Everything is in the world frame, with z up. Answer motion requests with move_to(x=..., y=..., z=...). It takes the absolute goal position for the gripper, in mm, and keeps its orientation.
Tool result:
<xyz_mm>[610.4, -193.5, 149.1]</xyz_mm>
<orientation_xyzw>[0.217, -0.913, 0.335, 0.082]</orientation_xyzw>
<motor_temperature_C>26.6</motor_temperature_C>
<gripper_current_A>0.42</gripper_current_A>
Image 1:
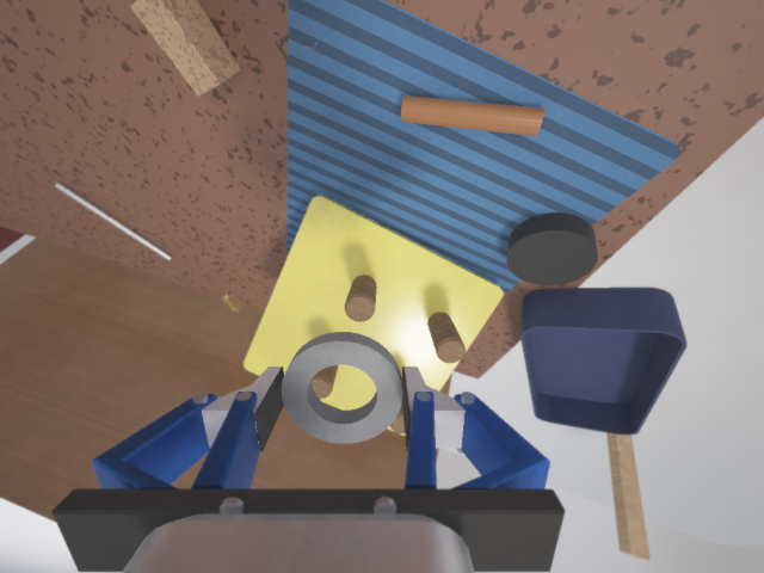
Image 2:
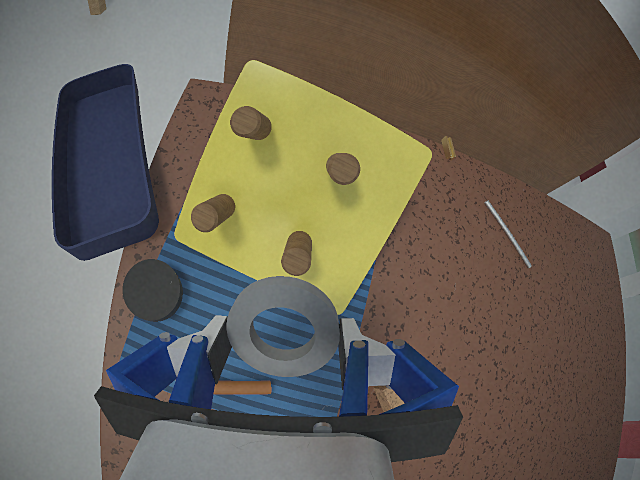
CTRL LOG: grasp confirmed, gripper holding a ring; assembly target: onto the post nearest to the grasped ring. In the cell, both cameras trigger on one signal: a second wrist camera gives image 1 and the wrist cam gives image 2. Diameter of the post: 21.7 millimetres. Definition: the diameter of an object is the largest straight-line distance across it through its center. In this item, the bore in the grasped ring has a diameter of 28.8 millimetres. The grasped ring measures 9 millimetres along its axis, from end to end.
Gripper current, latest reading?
0.42 A
